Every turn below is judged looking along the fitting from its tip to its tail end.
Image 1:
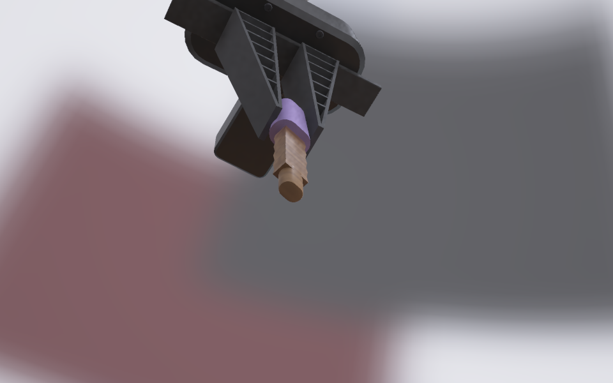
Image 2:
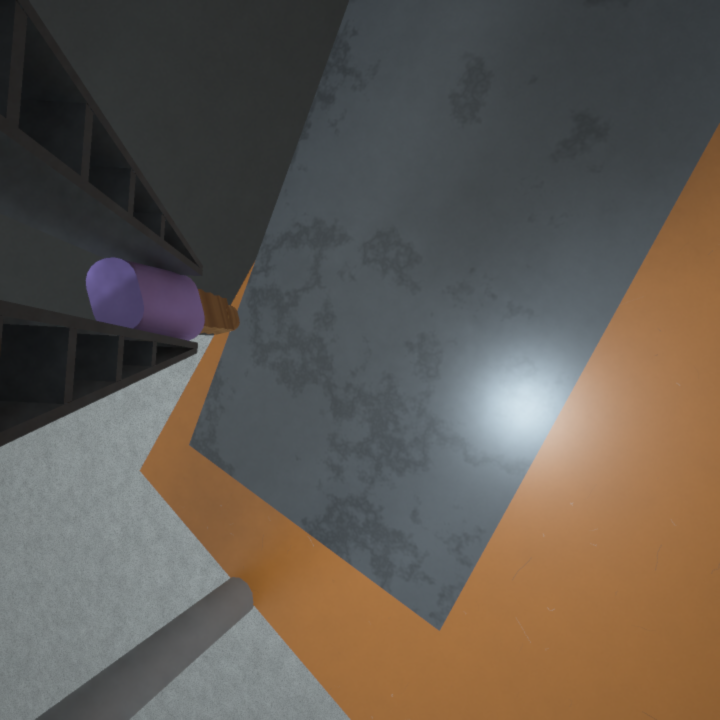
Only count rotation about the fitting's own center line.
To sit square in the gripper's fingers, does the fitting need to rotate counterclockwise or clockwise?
Counterclockwise
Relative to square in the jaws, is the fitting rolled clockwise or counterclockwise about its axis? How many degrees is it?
17 degrees clockwise
